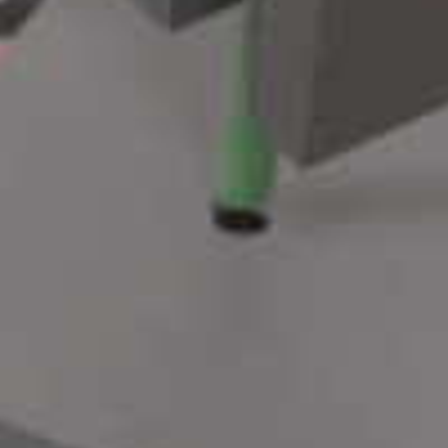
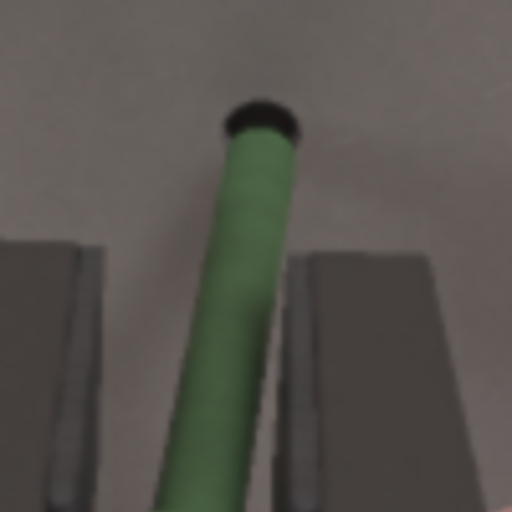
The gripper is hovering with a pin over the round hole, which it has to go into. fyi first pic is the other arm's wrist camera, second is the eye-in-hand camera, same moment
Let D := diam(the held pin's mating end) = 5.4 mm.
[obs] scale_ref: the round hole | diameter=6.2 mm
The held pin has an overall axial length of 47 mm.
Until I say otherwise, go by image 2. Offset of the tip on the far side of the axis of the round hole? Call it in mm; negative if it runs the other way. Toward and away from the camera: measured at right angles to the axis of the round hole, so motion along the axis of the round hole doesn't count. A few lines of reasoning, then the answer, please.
Image 2: tip at (261, 159), round hole at (261, 134)
Image 1: tip at (244, 187), round hole at (242, 213)
Let g be the gap along the axis, d the offset away from image 2's camera, and s the offset to the right in image 2
s ≈ 0.0 mm
In image 2 it looks 1.9 mm out along the axis: 0.56 g + 0.83 d = 1.9
In image 1 it looks 0.0 mm across the axis (right is positive): 0.76 d - 0.65 s = 0.0
Solving: g = 3.4 mm, d = 0.0 mm
Final answer: 0.0

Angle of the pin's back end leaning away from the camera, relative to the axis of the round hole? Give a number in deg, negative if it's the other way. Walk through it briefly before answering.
If it were straight, the pin would be seen about 35° from end-on
It's seen about 35° from end-on
Its back end leans 35 - 35 = 0°
Final answer: 0

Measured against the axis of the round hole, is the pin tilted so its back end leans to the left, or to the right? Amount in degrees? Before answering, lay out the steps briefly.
Tip at (261, 159)
30 mm back along its center line: (210, 446)
If it were straight, that would be at (261, 449)
The difference has a component of 51.6 px to the left
At about 16.51 px/mm, that's 51.6 / 16.51 = 3.1 mm
Its back end leans asin(3.1 / 30) = 6° that way, so its tip points to the right
Final answer: Left, 6 degrees
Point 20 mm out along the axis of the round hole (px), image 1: (253, 55)
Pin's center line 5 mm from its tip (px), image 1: (250, 152)
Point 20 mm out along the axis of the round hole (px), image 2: (261, 304)
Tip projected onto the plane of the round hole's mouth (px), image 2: (261, 134)
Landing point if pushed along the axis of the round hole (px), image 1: (242, 213)
